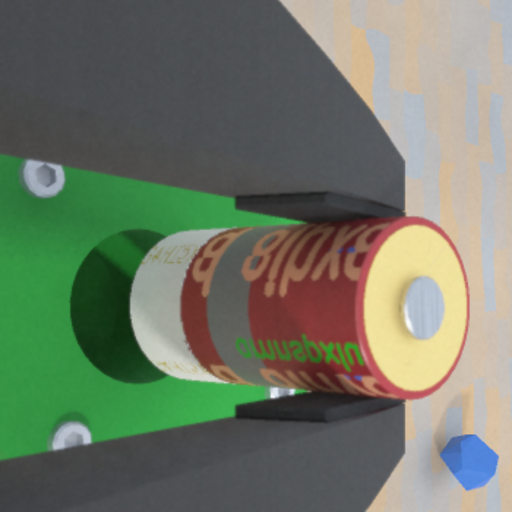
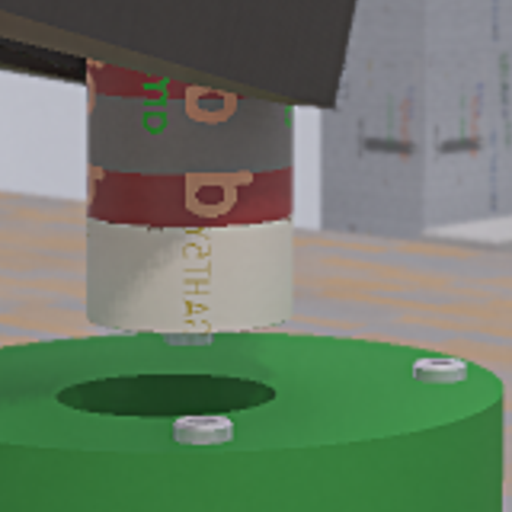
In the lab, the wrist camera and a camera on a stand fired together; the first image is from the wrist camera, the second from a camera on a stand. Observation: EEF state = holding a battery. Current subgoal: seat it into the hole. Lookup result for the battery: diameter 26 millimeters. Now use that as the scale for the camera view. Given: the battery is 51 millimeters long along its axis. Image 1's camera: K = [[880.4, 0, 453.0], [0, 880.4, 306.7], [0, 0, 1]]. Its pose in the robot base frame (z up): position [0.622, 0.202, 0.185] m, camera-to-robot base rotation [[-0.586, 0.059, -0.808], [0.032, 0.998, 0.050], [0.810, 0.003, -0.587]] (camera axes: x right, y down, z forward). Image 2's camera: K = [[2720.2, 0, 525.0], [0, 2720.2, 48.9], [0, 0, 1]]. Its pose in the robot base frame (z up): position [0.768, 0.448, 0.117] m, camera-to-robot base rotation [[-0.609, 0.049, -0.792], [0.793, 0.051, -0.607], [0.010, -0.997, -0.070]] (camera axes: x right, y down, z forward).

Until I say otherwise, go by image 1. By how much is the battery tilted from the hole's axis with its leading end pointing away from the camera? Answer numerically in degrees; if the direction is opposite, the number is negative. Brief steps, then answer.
Leading end at [194, 305]
50 mm back along its center line: [419, 308]
If it were straight, that would be at [419, 305]
The difference has a component of 0.0 px farther from the camera
At about 4.37 px/mm, that's 0.0 / 4.37 = 0.0 mm
Its tail end leans asin(0.0 / 50) = 0° that way
So: 0
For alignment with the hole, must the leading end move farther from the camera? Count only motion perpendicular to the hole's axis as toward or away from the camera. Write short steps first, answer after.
Image 1: leading end at [194, 305], hole at [142, 306]
Image 2: leading end at [189, 317], hole at [166, 394]
Let g be the gap along the axis, d the offset away from image 1's camera, and s the offset downward in image 1
s ≈ -0.3 mm
In image 1 it looks 8.6 mm out along the axis: 0.57 g + 0.82 d = 8.6
In image 2 it looks 9.6 mm out along the axis: 0.98 g + 0.13 d - 0.15 s = 9.6
Solving: g = 9.2 mm, d = 4.1 mm
So: No
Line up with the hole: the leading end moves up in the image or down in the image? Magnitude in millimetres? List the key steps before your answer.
Leading end at [194, 305], hole at [142, 306]
Gap along the axis ≈ 9.2 mm
Pushed straight in, it lands at [161, 305]
Its miss has a component of 1.5 px up in the image
Scale that way ≈ 5.58 px/mm
Offset = 1.5 / 5.58 = 0.3 mm
So: Down, 0.3 mm
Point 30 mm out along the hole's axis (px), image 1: [257, 307]
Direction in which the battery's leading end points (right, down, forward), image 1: [-0.81, -0.01, 0.59]
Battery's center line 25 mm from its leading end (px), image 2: [190, 120]
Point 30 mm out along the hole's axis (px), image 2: [167, 156]
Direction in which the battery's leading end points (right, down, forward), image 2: [-0.02, 1.00, 0.07]
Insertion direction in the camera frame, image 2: [-0.01, 1.00, 0.07]
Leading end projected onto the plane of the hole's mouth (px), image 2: [189, 389]
